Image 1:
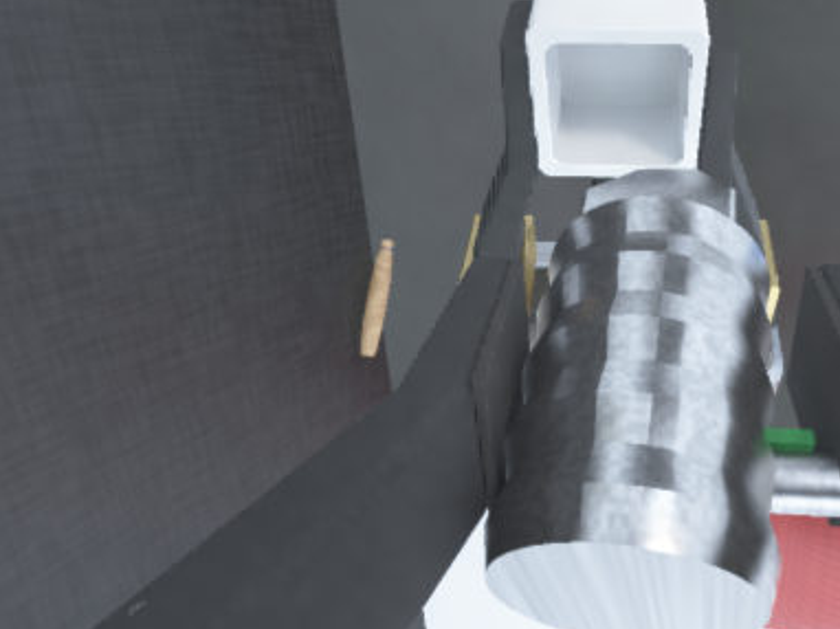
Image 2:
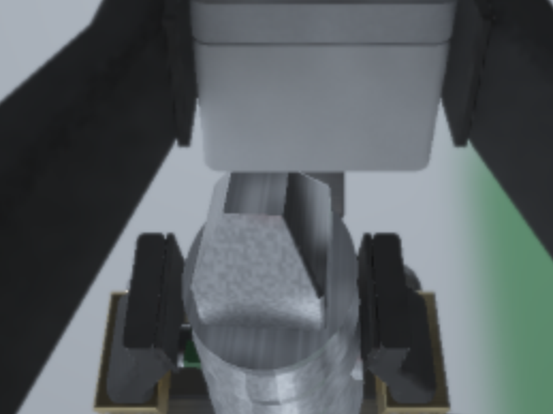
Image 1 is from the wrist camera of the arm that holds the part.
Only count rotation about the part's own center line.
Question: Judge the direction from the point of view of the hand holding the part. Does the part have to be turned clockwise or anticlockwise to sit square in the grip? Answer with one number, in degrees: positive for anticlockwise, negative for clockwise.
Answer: -6

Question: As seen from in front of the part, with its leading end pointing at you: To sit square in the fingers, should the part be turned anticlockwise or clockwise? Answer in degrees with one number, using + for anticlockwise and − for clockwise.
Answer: +6

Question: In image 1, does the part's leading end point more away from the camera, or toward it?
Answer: Away

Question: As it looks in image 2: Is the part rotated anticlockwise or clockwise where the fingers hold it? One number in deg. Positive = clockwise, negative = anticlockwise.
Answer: +6

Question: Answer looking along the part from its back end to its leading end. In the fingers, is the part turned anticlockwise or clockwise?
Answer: Anticlockwise

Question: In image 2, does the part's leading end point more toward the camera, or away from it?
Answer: Toward
